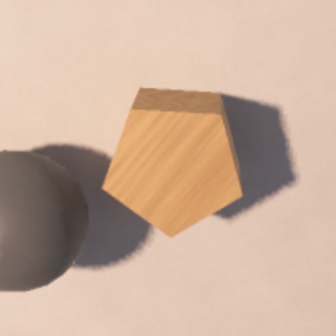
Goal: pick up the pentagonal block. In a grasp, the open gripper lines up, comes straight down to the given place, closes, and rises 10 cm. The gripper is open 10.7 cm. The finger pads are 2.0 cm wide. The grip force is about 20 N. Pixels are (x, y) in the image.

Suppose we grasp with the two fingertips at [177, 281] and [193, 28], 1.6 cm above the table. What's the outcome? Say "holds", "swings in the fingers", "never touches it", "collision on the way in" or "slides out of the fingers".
holds
